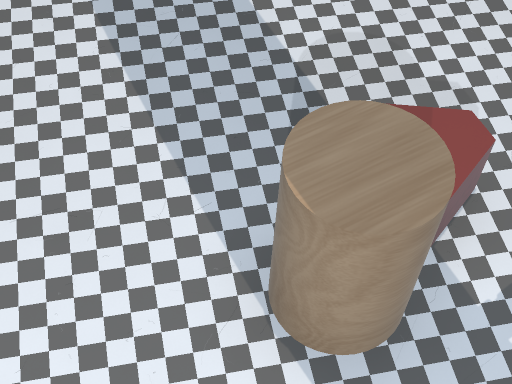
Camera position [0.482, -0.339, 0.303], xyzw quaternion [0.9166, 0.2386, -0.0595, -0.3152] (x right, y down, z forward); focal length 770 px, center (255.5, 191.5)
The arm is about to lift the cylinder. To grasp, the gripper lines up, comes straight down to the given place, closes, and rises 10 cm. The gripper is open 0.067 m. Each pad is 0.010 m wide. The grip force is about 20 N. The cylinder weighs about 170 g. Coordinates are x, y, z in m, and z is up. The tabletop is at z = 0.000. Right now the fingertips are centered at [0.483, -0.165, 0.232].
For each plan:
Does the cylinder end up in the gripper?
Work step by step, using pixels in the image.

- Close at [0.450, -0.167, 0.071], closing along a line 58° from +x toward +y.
Open fingertips: [298, 252] and [445, 184]
Their height above the table: 0.071 m
Way in: clear.
The fingers overlap it by 0.021 m from their tips.
Width at the pads: 0.061 m
Once gripped, the pads press on it about 5° from head-on.
Weight: about 170 g
Center of mass: [350, 234], 0.010 m horizontally from the middle of where it's gripped
The pads can hold that.
Answer: Yes.
